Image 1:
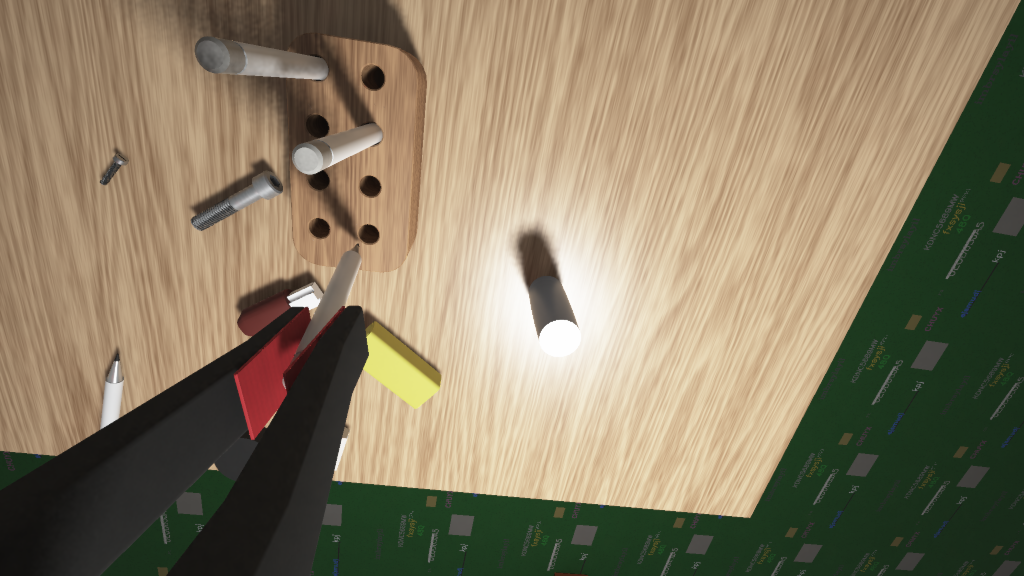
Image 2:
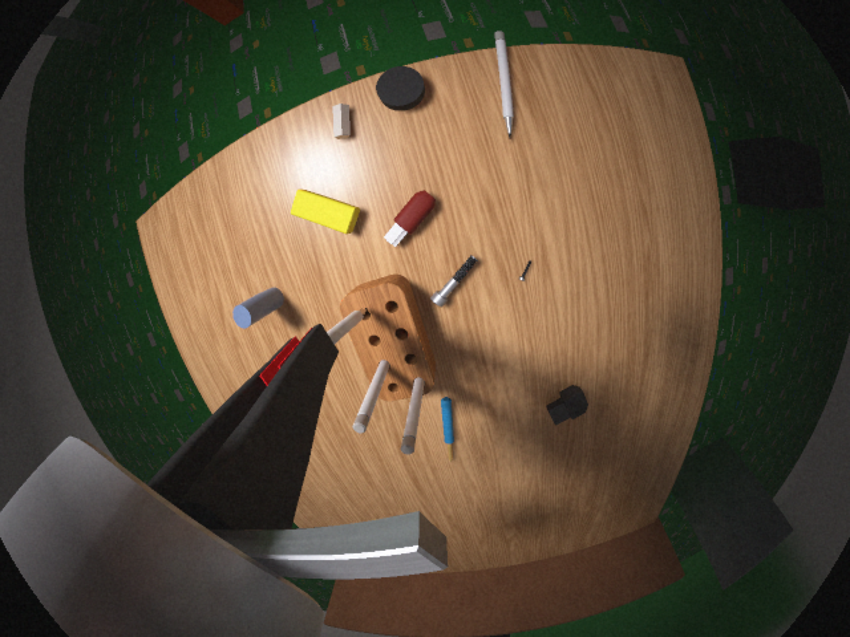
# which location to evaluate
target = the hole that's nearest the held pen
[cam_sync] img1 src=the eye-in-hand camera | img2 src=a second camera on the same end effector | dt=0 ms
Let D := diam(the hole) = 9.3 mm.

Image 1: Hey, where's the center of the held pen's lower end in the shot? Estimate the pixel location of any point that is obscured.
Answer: [358, 244]
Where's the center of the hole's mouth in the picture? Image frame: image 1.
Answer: [368, 234]
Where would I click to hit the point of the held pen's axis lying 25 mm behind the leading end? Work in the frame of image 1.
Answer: [348, 266]
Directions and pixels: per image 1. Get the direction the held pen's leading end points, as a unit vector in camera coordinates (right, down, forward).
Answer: [-0.14, -0.45, 0.88]
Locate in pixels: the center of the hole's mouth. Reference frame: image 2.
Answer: [364, 314]
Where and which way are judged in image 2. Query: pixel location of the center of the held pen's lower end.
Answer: [366, 308]
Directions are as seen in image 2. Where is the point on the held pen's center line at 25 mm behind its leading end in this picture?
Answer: [353, 319]
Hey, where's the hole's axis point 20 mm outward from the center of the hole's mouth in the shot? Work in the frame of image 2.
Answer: [356, 324]
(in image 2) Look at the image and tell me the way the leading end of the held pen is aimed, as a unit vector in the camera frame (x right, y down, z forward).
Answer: [0.18, -0.32, 0.93]
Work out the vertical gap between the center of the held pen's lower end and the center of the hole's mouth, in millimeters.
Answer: 1.6
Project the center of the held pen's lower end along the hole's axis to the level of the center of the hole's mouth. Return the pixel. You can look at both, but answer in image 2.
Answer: [367, 307]
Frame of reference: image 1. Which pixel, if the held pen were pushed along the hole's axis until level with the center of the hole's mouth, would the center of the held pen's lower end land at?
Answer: [359, 243]
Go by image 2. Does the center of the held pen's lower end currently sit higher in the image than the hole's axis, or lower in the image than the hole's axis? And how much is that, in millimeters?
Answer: 5.8 mm higher
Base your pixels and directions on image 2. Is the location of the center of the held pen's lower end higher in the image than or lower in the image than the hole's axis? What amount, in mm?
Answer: 5.8 mm higher
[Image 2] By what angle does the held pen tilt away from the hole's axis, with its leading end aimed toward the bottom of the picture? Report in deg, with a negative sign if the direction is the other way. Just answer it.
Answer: 1.0
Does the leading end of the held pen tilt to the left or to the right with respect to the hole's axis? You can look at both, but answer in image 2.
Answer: Right
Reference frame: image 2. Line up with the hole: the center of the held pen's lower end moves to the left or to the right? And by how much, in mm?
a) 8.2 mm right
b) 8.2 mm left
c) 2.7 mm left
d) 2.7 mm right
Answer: c
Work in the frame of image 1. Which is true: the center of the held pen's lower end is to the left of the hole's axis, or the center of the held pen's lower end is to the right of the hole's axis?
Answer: Left
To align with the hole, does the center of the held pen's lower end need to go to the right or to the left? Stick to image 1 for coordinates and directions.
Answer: Right
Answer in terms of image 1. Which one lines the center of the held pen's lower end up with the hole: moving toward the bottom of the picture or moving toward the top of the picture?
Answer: Up
